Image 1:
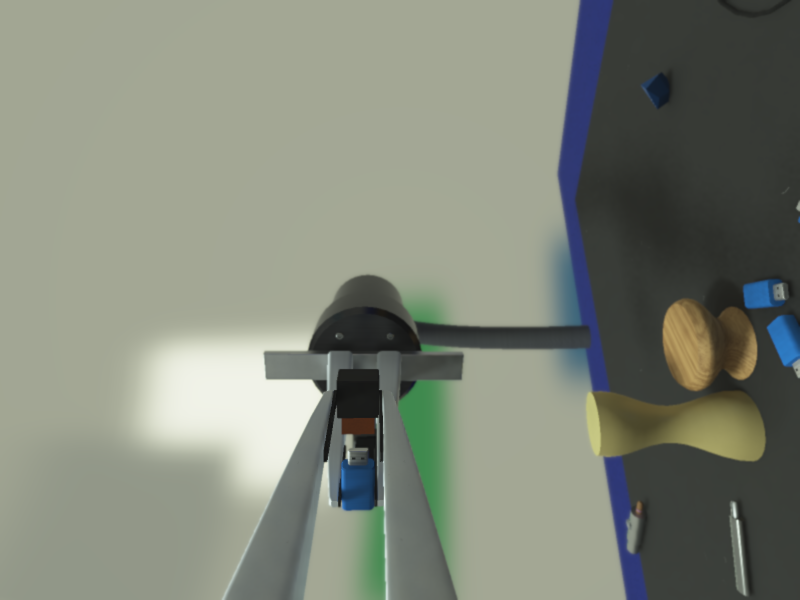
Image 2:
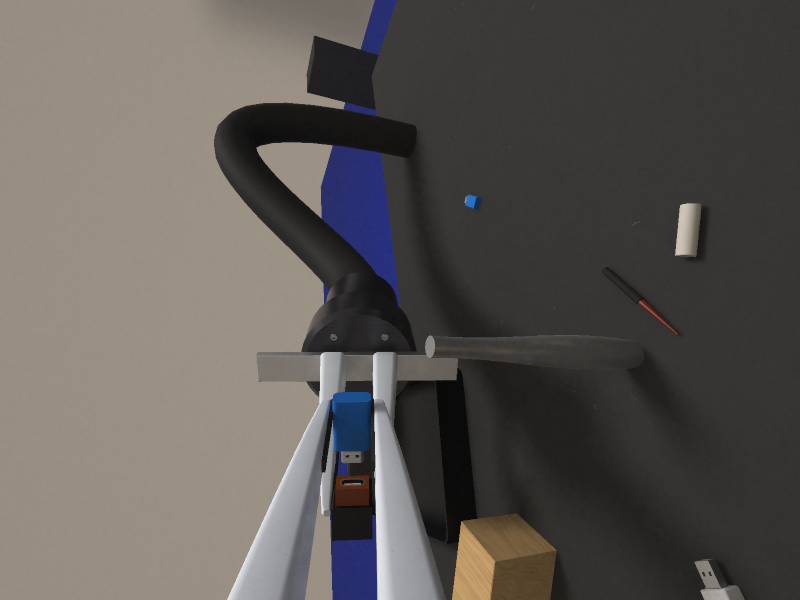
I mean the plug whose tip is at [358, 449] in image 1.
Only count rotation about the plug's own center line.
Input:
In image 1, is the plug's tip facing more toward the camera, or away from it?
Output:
toward

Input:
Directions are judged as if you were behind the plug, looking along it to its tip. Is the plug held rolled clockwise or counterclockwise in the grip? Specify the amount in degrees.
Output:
0.0°

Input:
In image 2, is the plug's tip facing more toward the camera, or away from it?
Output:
away
